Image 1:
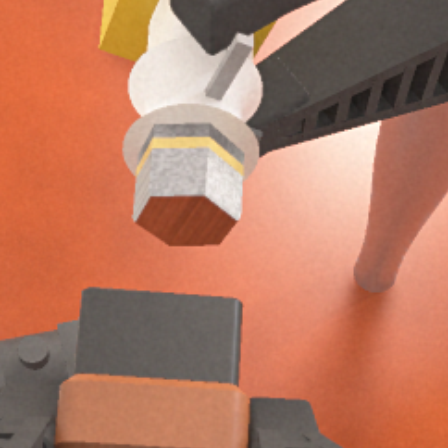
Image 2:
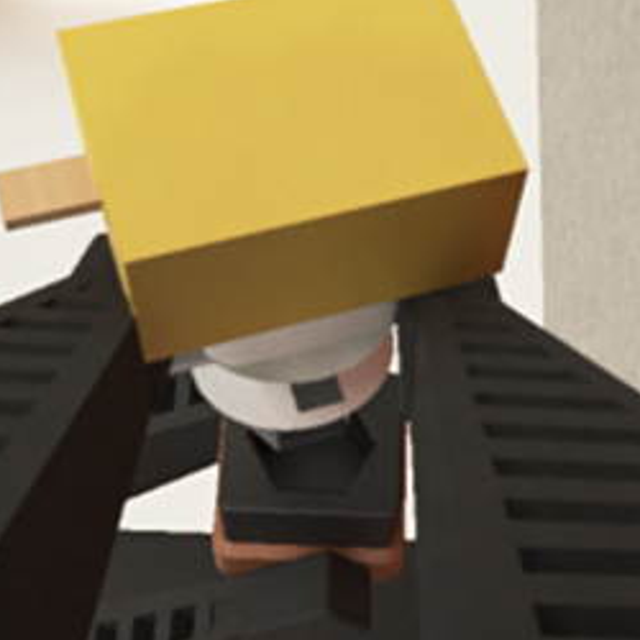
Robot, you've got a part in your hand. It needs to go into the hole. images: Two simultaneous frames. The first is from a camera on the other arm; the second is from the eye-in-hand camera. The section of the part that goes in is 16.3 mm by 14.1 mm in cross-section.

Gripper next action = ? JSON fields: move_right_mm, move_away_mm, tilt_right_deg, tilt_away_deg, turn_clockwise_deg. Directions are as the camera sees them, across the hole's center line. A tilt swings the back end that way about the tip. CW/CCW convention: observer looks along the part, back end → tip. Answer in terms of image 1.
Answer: {"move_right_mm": -1.9, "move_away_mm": 2.5, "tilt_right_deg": 0, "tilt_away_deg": 0, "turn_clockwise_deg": 20}
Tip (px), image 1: [186, 221]
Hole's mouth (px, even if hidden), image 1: [165, 330]
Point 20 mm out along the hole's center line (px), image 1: [174, 209]
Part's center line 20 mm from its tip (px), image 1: [194, 106]
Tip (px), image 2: [294, 394]
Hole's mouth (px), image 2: [313, 437]
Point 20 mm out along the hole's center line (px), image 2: [315, 368]
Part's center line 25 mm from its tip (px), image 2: [293, 287]
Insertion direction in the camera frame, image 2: [-0.11, 0.44, 0.89]
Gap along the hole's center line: 16.6 mm
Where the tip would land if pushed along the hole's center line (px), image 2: [294, 450]
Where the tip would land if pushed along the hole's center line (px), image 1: [179, 323]
